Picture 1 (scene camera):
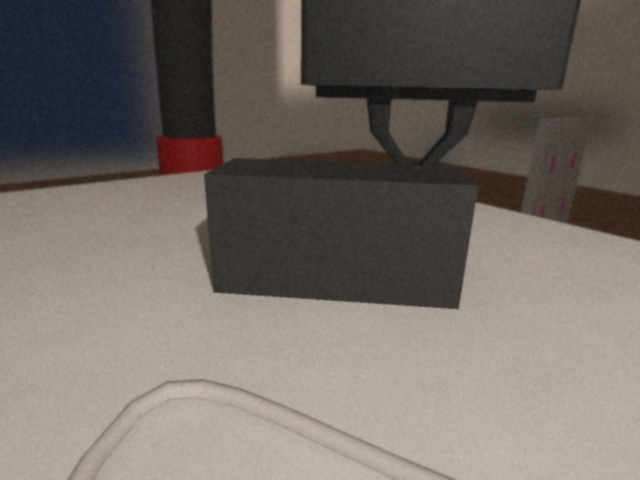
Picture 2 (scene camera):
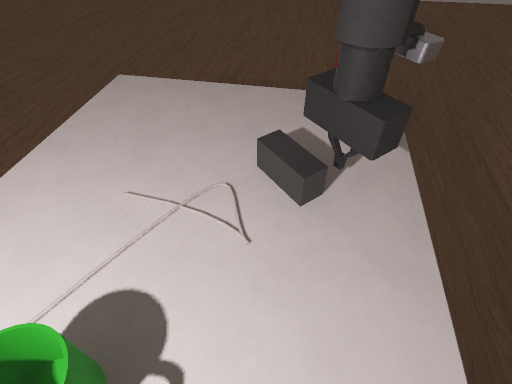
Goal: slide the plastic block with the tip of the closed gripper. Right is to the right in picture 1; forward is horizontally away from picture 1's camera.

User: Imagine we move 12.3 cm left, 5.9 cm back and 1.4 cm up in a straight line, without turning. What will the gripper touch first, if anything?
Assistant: The plastic block
